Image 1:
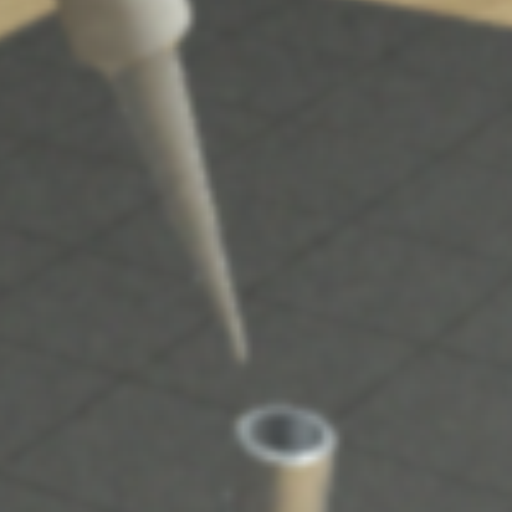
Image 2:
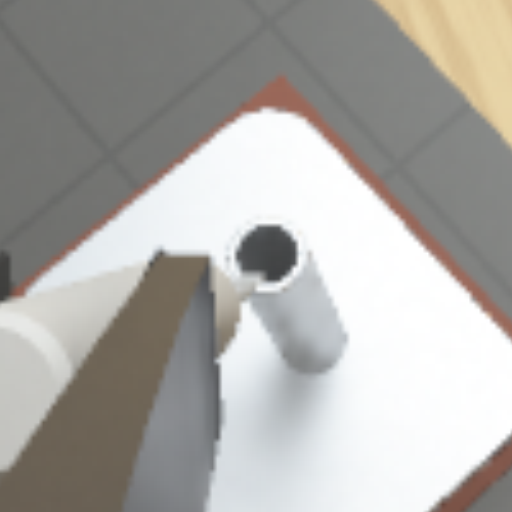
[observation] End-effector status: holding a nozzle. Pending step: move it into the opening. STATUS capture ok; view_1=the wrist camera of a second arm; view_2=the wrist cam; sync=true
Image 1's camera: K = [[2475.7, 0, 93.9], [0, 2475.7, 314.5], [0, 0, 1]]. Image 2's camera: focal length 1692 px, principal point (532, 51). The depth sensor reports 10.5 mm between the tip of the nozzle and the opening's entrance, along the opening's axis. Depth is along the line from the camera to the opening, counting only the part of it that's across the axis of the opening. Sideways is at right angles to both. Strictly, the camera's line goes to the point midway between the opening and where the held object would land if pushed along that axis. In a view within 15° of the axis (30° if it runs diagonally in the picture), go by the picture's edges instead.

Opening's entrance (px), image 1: (285, 432)
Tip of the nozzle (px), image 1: (239, 357)
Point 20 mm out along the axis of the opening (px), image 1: (302, 270)
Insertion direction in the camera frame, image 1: [-0.05, 0.87, 0.50]
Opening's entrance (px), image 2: (267, 254)
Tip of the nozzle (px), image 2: (257, 278)
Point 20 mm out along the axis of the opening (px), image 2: (242, 208)
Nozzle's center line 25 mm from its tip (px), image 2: (213, 298)
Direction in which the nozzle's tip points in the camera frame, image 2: [0.03, 0.05, 1.00]
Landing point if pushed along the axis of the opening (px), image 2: (270, 300)
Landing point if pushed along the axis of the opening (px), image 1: (232, 440)
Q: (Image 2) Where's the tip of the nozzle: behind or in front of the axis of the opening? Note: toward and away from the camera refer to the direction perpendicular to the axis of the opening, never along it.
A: In front
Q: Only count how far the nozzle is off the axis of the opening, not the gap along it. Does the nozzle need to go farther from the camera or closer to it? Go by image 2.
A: Farther from the camera, by 5.7 mm.
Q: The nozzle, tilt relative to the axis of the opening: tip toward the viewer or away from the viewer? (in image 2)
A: Away
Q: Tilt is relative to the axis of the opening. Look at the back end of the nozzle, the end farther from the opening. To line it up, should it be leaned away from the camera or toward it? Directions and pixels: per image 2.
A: Away
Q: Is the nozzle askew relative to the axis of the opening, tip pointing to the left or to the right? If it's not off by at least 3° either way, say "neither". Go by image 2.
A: Right
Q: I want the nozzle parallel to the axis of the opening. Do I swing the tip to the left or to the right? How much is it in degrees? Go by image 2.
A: 12° left
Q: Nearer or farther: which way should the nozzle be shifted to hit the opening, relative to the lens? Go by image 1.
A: Farther
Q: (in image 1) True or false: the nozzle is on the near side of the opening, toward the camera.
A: True
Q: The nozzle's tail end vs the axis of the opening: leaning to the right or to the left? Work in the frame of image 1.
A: Left
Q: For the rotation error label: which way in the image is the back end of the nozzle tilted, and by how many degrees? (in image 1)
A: Left, 20°
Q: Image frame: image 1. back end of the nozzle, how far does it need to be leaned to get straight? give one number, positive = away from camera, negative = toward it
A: +5°
